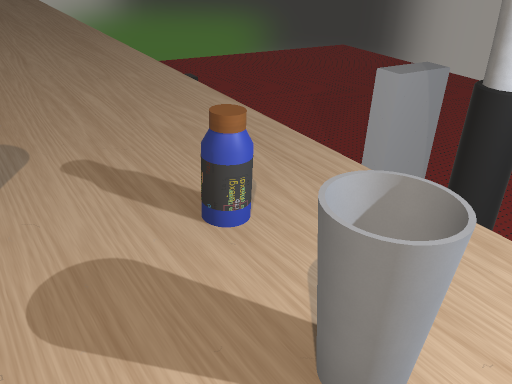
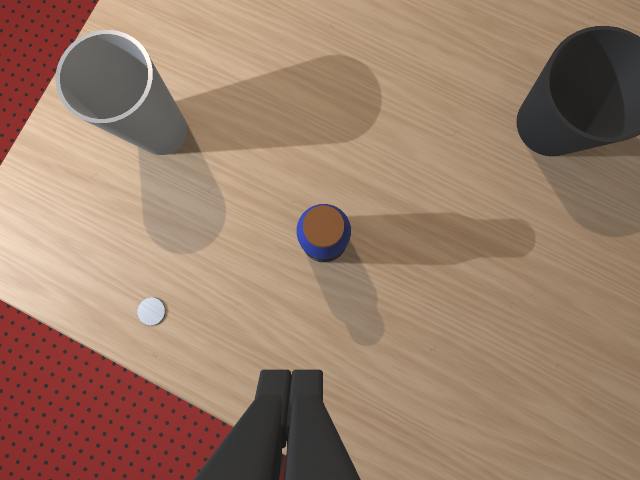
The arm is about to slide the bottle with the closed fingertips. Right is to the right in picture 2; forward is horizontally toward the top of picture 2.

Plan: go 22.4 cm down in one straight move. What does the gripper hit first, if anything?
Nothing
